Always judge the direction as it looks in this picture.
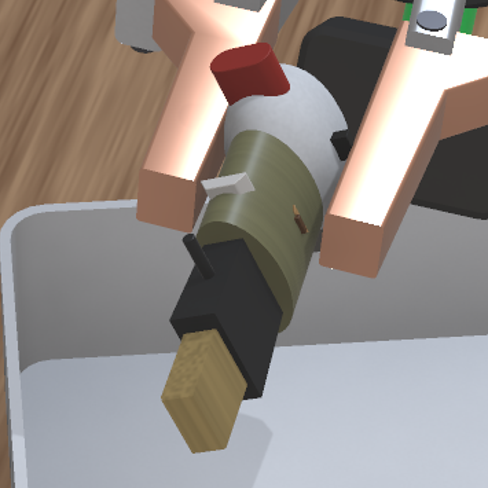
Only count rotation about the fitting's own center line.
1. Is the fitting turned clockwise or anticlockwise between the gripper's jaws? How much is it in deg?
28 degrees anticlockwise
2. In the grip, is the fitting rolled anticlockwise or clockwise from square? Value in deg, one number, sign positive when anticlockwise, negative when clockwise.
28
